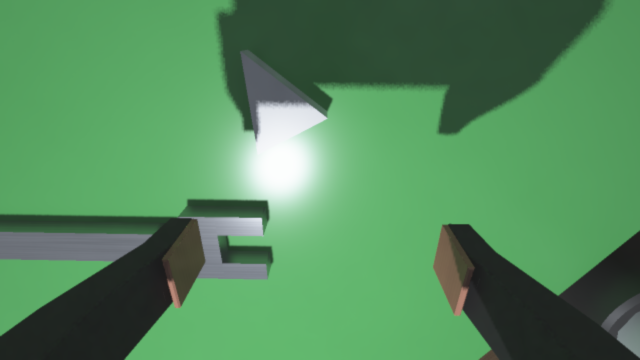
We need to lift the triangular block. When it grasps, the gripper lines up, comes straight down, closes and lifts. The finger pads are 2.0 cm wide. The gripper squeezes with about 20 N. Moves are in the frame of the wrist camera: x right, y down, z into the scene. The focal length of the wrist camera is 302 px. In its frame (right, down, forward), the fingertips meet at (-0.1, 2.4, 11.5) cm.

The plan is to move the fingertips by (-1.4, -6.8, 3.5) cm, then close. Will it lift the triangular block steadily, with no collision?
Yes.
